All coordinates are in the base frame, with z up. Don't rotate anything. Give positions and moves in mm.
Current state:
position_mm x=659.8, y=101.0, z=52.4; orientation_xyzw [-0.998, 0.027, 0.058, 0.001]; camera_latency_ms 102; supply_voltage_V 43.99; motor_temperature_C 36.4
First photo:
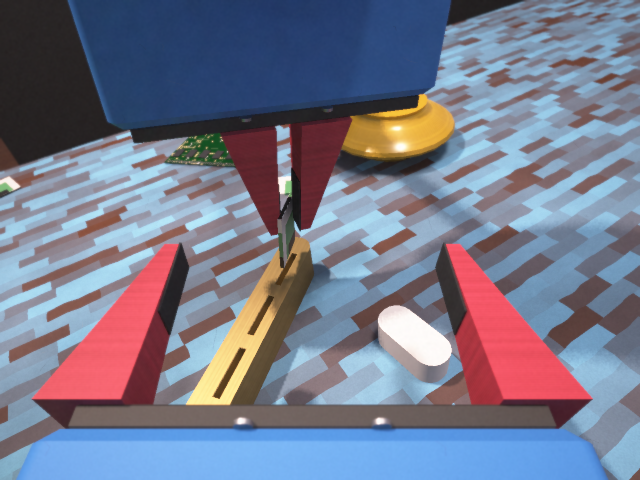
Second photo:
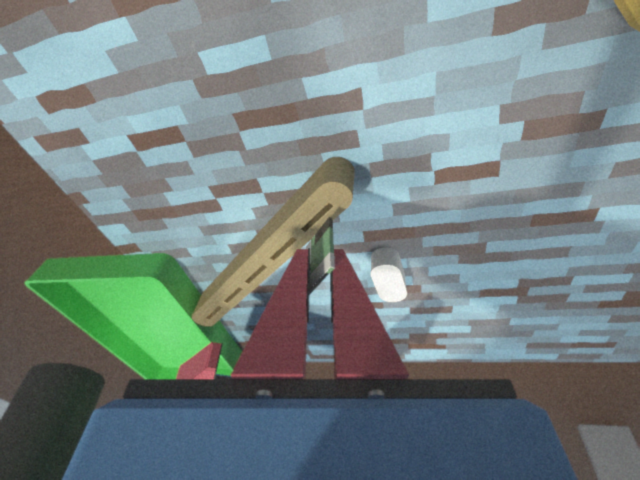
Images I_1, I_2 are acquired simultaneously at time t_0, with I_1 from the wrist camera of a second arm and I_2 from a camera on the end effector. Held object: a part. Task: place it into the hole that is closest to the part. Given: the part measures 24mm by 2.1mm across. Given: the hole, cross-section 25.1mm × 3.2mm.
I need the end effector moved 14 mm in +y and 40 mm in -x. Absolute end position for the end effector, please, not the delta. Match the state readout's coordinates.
x=619.8, y=115.0, z=52.4
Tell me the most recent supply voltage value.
43.99 V
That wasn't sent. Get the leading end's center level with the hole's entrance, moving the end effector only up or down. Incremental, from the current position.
x=0.0, y=0.0, z=-10.6
